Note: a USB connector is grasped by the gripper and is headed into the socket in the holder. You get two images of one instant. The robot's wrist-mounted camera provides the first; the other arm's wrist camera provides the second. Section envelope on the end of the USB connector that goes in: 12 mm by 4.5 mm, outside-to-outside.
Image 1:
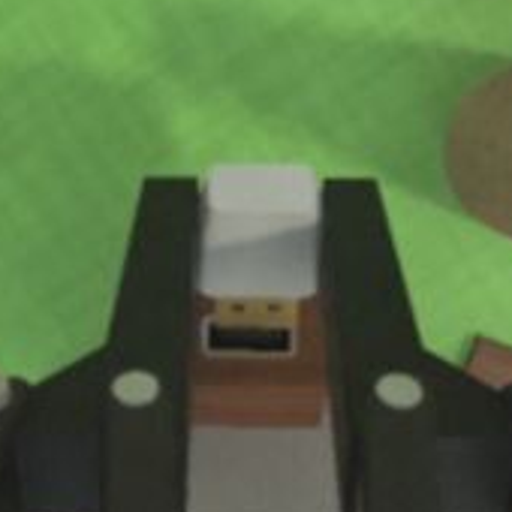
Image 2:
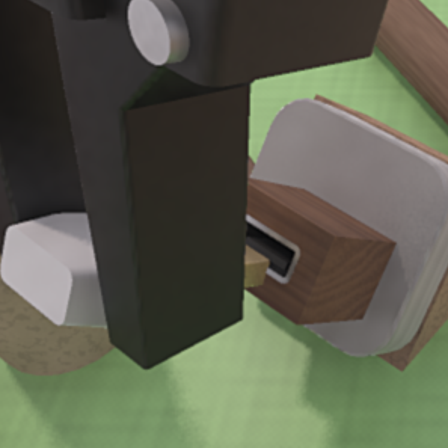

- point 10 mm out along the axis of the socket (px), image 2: x=216, y=244
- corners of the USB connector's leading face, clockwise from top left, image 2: x=219, y=227, x=271, y=260, x=263, y=285, x=213, y=251
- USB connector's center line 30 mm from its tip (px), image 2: x=44, y=274
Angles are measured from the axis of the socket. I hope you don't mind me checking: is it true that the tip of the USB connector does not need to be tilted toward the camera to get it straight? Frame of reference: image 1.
Yes
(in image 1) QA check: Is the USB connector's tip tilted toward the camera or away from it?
The tip is tilted 7.3° toward the camera.
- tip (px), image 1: x=255, y=315
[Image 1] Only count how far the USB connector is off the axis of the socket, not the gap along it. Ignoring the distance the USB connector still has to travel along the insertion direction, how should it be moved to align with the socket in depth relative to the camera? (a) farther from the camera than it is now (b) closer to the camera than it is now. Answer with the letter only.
b
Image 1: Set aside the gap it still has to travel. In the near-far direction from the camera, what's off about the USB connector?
It's too far from the camera.
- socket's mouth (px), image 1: x=249, y=336
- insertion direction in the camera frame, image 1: [-0.01, 0.45, 0.89]
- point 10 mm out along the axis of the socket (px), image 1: x=250, y=308
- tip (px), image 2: x=241, y=256
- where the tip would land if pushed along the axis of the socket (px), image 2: x=256, y=256
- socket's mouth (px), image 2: x=264, y=248
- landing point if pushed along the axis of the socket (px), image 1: x=254, y=324
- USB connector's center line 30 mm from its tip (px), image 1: x=261, y=192
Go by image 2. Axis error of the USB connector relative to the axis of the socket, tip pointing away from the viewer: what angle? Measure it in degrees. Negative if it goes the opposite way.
-3.1
